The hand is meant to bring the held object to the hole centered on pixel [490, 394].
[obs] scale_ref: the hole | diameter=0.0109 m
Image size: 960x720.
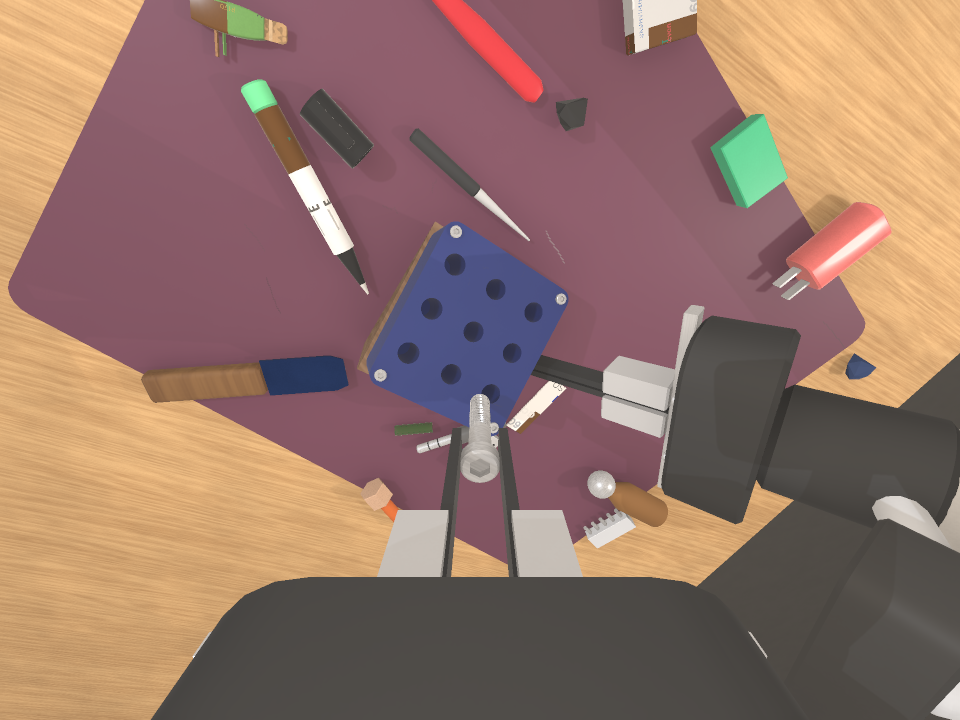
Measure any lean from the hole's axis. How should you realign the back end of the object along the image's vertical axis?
Tilt it up

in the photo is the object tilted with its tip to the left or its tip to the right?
right

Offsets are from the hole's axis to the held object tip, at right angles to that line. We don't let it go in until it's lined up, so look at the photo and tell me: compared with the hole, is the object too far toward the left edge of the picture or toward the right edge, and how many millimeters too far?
Toward the left edge, 10.4 mm

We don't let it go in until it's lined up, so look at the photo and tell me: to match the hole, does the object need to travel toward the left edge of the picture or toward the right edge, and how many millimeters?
Toward the right edge, 10.4 mm

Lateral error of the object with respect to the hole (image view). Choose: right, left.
Left
